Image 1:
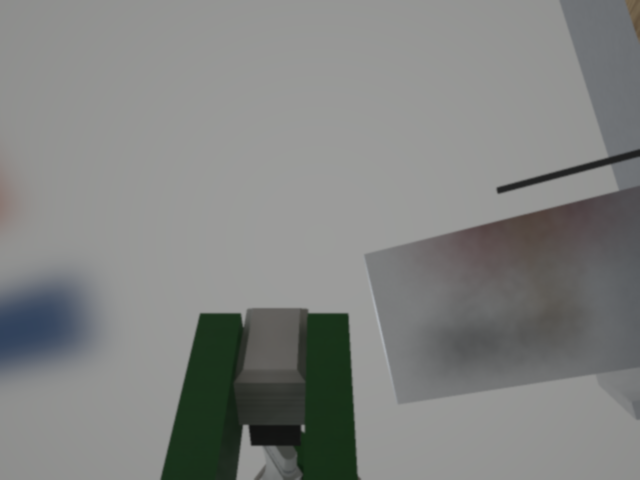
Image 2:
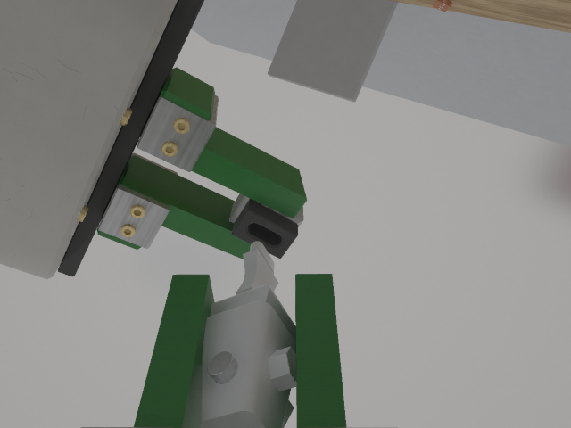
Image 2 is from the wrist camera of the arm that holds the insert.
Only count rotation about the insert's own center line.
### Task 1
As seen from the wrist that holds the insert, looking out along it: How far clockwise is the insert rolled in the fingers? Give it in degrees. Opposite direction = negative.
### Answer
-25
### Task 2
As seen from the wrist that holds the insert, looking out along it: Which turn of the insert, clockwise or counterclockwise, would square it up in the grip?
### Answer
Clockwise
